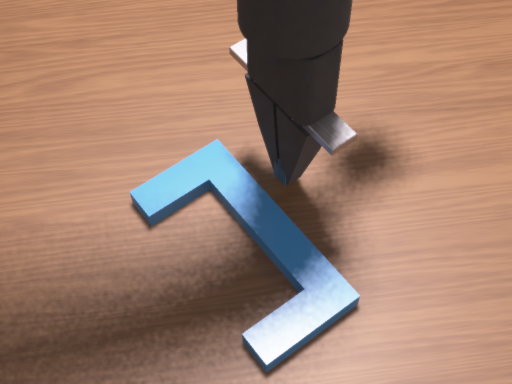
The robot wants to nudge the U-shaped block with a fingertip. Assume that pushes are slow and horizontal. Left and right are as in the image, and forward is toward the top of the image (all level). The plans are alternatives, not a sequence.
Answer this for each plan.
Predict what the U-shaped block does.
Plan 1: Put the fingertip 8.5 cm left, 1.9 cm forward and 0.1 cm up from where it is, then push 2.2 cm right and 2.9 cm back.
It slides along with almost no turn.
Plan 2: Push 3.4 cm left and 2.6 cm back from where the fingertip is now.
It slides, and turns counterclockwise by about 15° (seen from above).
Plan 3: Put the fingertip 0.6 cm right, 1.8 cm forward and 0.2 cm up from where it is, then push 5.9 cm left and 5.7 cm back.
It slides, and turns counterclockwise by about 30° (seen from above).
